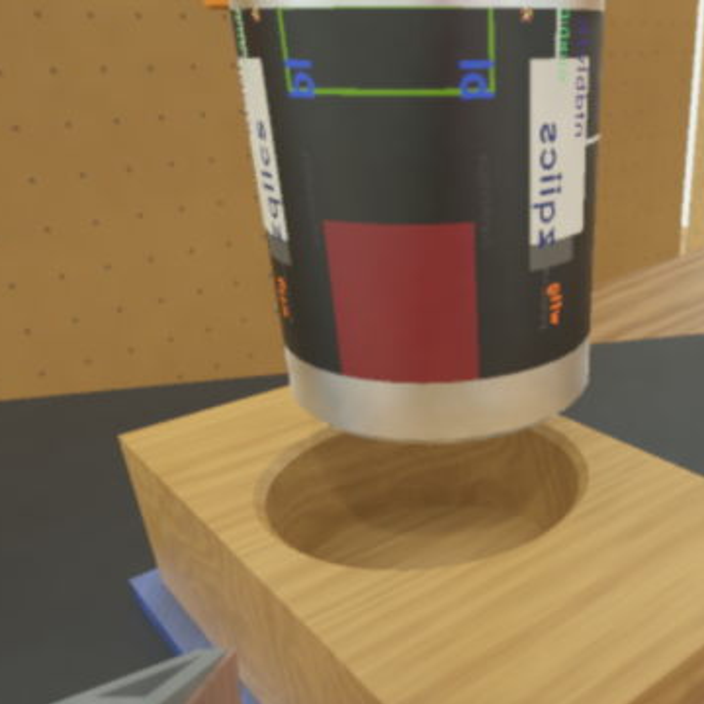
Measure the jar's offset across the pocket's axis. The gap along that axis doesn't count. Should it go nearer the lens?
Yes

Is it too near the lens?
No

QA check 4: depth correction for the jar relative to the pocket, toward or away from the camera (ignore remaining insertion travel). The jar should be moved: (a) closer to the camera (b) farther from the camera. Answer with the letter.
a

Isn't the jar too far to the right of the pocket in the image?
Yes

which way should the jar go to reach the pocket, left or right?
left
